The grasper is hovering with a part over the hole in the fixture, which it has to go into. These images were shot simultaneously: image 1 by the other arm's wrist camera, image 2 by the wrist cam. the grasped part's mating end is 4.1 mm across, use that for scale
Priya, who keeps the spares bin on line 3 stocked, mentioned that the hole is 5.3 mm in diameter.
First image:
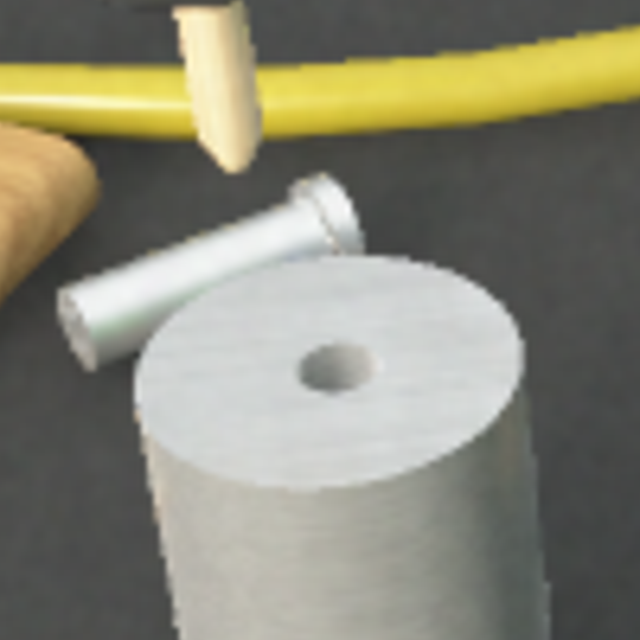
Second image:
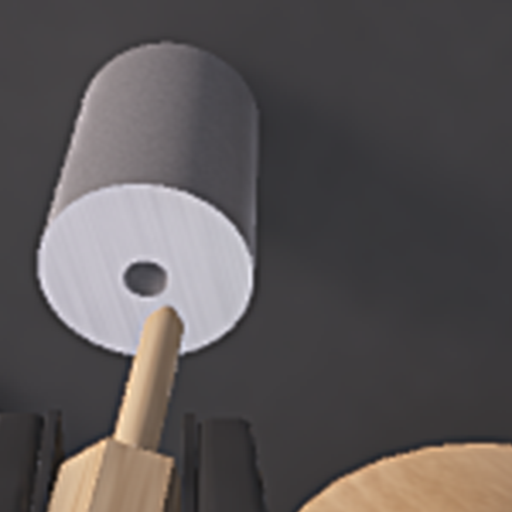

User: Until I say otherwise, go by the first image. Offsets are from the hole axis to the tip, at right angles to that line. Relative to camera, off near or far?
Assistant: Far
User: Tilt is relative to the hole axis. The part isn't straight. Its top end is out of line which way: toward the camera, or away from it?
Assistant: toward
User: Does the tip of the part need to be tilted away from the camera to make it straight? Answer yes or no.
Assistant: no
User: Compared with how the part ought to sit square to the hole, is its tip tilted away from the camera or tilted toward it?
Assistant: Away from the camera
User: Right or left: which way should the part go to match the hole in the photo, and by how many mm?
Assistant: Right, 4 mm
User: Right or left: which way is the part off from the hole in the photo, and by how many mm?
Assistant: Left, 4 mm
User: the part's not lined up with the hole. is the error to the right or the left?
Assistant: to the left
